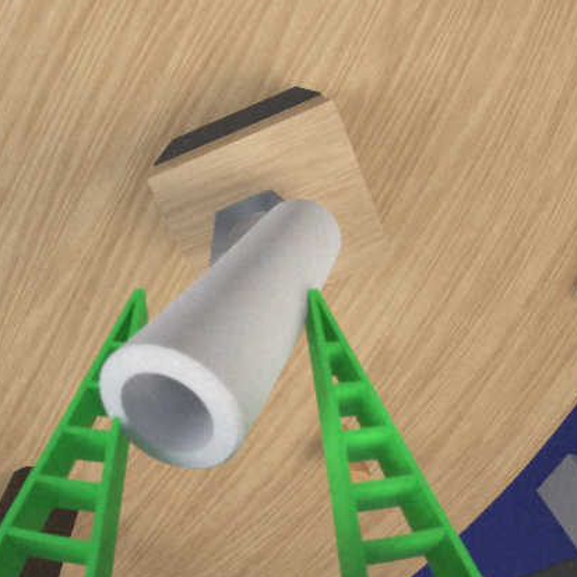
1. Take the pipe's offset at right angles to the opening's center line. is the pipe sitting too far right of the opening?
yes

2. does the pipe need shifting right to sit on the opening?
no

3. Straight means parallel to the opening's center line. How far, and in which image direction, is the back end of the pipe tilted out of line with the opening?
20.5° to the left

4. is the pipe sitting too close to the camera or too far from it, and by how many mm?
too close to the camera, 10 mm

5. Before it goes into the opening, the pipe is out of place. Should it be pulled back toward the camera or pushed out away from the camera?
Pushed out

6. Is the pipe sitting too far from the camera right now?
No
